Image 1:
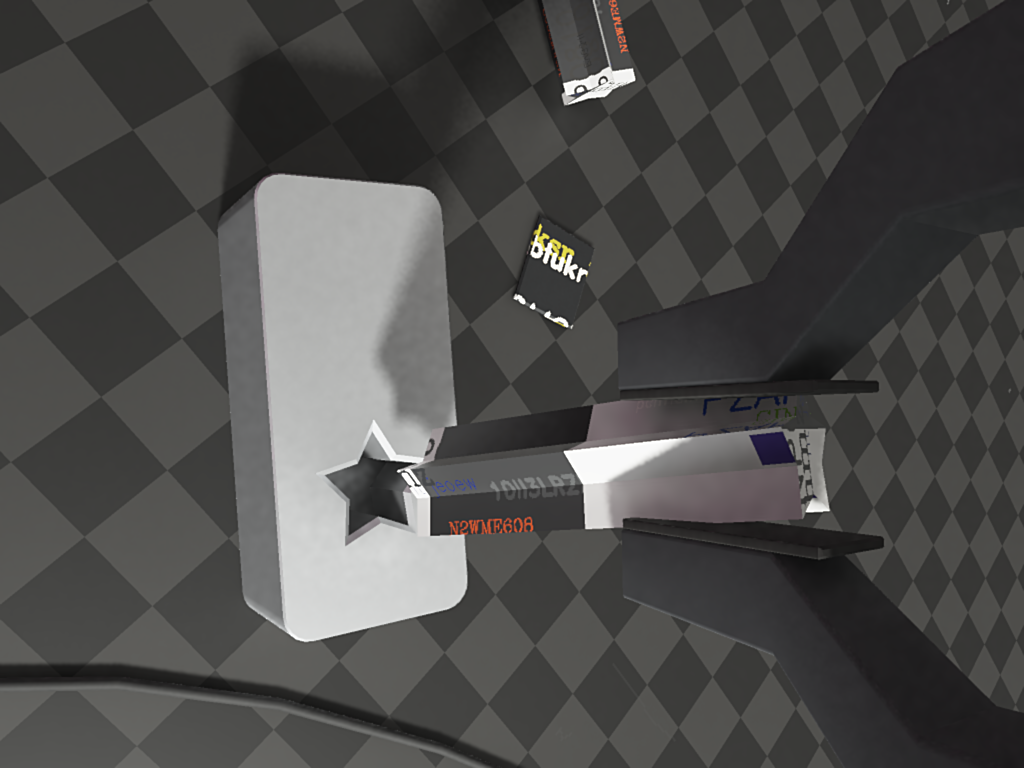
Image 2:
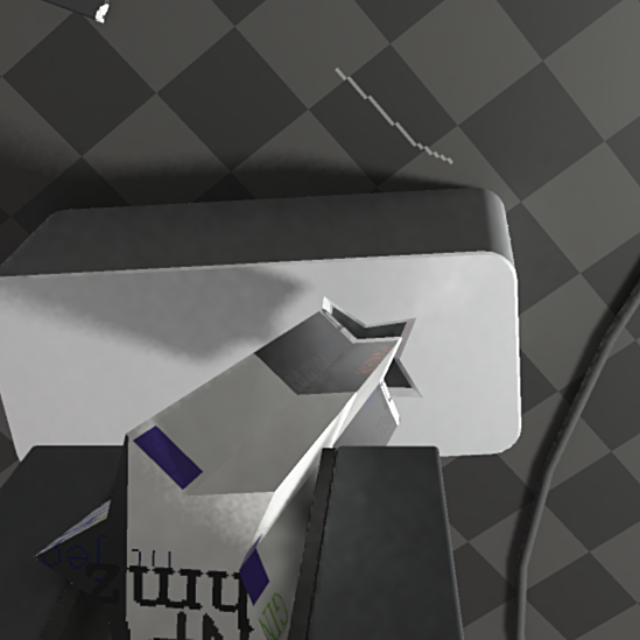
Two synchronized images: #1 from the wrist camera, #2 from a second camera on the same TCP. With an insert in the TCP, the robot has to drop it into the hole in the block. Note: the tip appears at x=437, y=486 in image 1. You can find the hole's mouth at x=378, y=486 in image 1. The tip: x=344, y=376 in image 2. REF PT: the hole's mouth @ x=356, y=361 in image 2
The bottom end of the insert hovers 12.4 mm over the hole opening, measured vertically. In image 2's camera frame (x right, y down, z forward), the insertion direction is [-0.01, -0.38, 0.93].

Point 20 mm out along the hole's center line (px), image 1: x=429, y=494
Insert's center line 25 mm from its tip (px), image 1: x=558, y=474
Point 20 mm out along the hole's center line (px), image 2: x=344, y=442
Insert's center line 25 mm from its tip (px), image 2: x=298, y=424
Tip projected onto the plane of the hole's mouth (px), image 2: x=351, y=330
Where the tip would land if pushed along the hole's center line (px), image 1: x=405, y=482
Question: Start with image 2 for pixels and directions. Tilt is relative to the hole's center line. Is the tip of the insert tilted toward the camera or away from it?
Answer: away
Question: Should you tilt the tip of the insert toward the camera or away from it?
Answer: toward
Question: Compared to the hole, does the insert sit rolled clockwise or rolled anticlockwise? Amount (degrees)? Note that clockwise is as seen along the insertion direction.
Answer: 3.6° clockwise
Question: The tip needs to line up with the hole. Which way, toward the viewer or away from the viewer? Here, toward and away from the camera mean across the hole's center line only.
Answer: Away
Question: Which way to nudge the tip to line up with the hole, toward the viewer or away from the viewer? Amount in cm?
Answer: 0.5 cm away
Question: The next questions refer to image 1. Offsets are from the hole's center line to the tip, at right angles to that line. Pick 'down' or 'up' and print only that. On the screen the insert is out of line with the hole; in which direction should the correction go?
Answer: down
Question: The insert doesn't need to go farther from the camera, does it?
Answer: No, it doesn't.
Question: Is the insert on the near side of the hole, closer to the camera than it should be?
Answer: No
